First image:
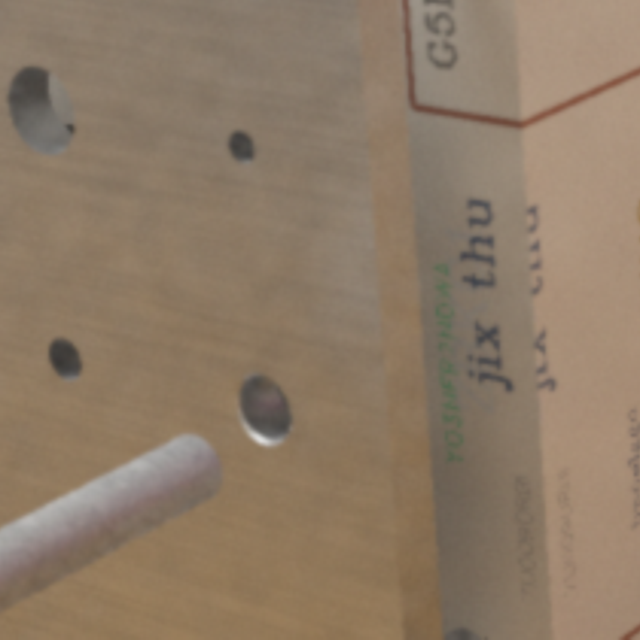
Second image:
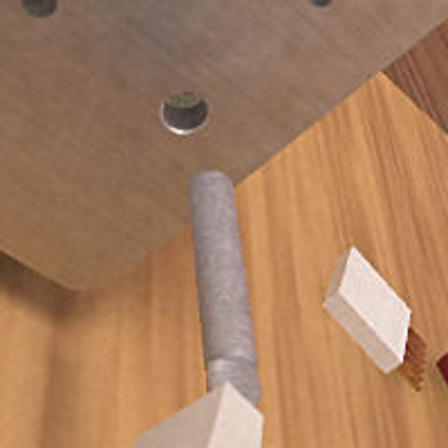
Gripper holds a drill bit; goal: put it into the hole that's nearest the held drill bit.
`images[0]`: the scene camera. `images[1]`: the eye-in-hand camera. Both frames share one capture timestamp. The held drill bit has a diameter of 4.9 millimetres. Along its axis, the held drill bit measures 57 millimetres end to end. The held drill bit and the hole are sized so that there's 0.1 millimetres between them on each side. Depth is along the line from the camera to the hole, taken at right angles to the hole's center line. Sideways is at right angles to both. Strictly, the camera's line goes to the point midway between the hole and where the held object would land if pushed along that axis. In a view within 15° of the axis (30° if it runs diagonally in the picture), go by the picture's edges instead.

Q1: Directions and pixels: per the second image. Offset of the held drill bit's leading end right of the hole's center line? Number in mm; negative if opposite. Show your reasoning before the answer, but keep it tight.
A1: Leading end at [209, 185], hole at [184, 113]
Gap along the axis ≈ 10.3 mm
Pushed straight in, it lands at [203, 127]
Its miss has a component of 17.8 px right
Scale that way ≈ 8.83 px/mm
Offset = 17.8 / 8.83 = 2.0 mm
=> 2.0

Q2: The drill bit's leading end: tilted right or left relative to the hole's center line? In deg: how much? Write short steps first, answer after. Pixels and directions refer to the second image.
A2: Leading end at [209, 185]
20 mm back along its center line: [225, 322]
If it were straight, that would be at [223, 322]
The difference has a component of 2.8 px right
At about 10.58 px/mm, that's 2.8 / 10.58 = 0.3 mm
Its rear end leans asin(0.3 / 20) = 1° that way, so its leading end points left
=> left, 1°
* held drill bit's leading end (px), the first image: [200, 464]
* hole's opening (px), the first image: [263, 409]
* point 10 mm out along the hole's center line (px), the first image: [173, 455]
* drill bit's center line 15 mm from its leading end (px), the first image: [56, 541]
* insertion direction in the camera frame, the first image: [0.64, -0.22, 0.74]
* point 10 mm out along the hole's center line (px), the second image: [189, 169]
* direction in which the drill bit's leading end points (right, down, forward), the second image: [-0.12, -0.70, 0.70]
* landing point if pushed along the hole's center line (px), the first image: [293, 415]
